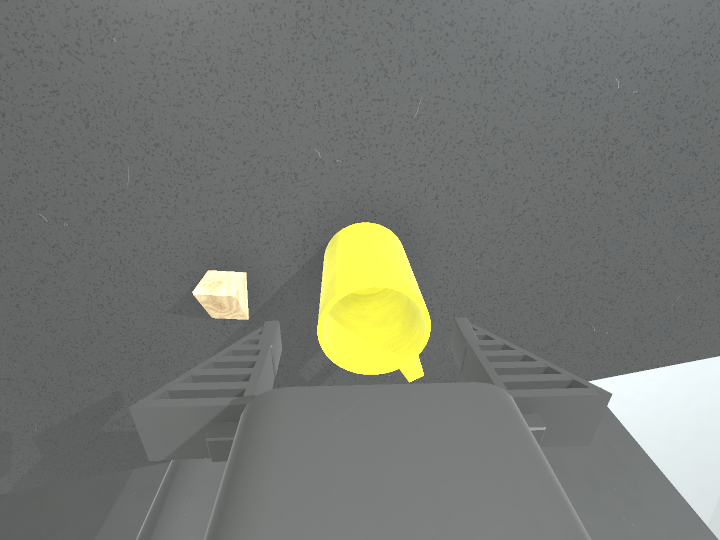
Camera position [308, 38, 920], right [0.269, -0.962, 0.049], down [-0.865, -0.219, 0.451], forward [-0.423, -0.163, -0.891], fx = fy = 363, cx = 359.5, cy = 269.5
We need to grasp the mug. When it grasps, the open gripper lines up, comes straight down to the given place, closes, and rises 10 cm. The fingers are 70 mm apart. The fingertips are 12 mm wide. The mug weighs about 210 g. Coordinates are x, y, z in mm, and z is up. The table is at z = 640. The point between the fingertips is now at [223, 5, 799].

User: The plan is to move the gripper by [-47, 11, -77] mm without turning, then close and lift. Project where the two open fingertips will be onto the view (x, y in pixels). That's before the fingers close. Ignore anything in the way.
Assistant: [268, 316] and [377, 314]

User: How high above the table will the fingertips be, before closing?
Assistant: 82 mm

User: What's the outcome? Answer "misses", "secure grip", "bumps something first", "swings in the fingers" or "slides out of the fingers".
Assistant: secure grip

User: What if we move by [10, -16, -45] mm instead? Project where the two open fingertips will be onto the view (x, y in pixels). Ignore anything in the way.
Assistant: [328, 272] and [462, 271]

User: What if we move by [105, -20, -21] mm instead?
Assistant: [402, 69] and [597, 72]

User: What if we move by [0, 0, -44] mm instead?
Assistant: [293, 283] and [428, 281]

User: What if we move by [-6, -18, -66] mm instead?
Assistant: [327, 279] and [445, 278]
